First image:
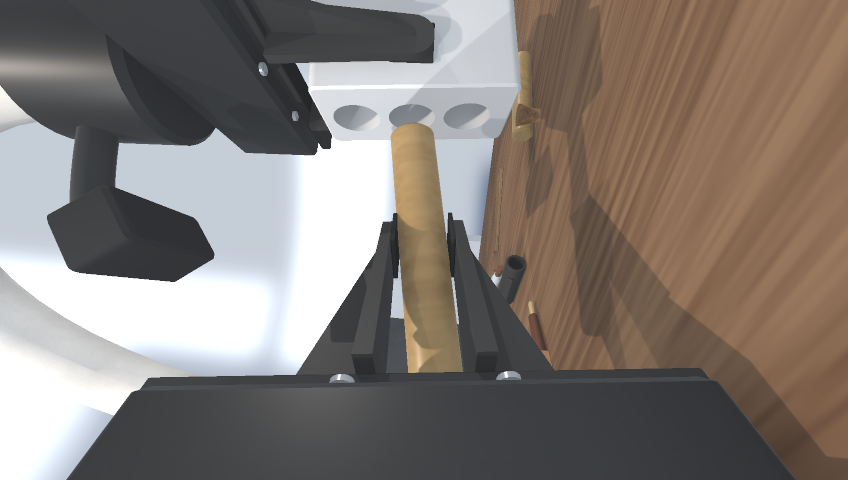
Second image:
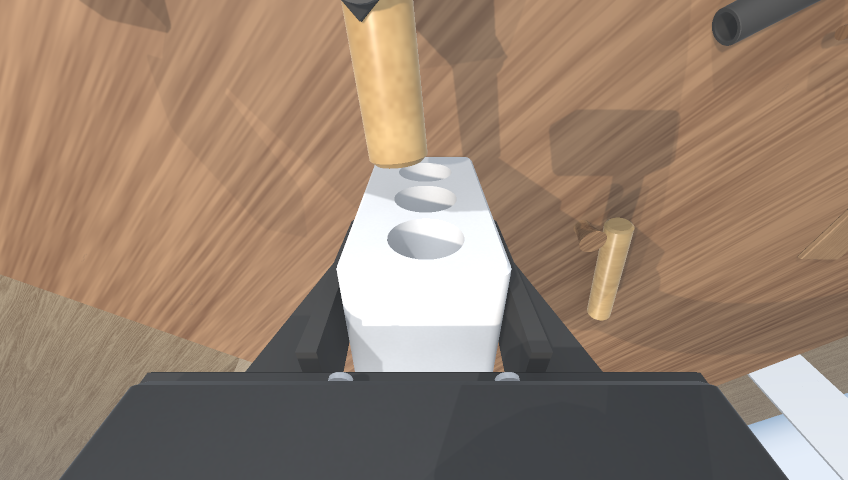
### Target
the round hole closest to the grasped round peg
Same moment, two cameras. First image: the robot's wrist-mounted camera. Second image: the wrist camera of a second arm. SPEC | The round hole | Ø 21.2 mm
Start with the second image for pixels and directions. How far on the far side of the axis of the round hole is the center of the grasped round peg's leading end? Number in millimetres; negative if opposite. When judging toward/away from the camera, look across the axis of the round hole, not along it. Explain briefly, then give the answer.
The second image: tip at [399, 162], round hole at [425, 198]
The first image: tip at [411, 133], round hole at [411, 118]
Let g be the gap along the axis, d the offset away from the second image's camera, and s the offset to the right in the second image
s ≈ -8.4 mm
In the second image it looks 11.4 mm out along the axis: 0.91 g + 0.42 d + 0.02 s = 11.4
In the first image it looks -0.1 mm across the axis (right is positive): 1.0 d + 0.07 s = -0.1
Solving: g = 12.5 mm, d = 0.5 mm
Answer: 0.5

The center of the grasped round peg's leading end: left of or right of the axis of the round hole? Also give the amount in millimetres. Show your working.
Tip at [399, 162], round hole at [425, 198]
Gap along the axis ≈ 12.6 mm
Pushed straight in, it lands at [400, 197]
Its miss has a component of 24.6 px left
Scale that way ≈ 2.94 px/mm
Offset = 24.6 / 2.94 = 8.4 mm
Answer: left, 8.4 mm

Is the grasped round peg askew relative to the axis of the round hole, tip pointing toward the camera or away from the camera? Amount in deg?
toward, 5°

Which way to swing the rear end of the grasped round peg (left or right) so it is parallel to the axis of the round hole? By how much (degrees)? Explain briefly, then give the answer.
Tip at [399, 162]
30 mm back along its center line: [384, 54]
If it were straight, that would be at [394, 54]
The difference has a component of 10.6 px left
At about 3.66 px/mm, that's 10.6 / 3.66 = 2.9 mm
Its rear end leans asin(2.9 / 30) = 6° that way, so its tip points right
Answer: right, 6°
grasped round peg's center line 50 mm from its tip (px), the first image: [423, 245]
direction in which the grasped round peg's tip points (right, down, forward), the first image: [-0.10, -0.95, 0.29]
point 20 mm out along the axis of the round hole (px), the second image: [425, 138]
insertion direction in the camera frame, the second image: [0.00, 0.84, 0.54]
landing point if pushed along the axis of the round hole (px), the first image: [411, 107]
